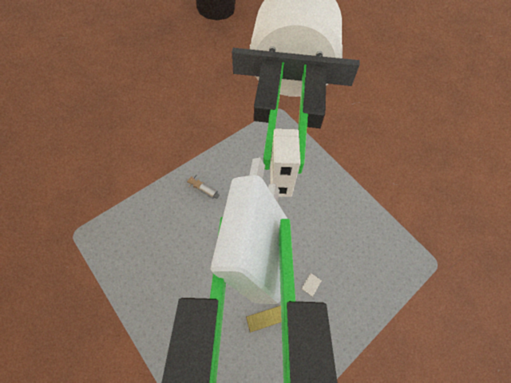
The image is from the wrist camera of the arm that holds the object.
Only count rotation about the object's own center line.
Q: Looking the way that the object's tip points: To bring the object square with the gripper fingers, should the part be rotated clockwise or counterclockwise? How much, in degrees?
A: 24° clockwise
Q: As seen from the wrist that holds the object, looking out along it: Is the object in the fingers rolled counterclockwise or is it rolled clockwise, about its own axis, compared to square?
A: counterclockwise
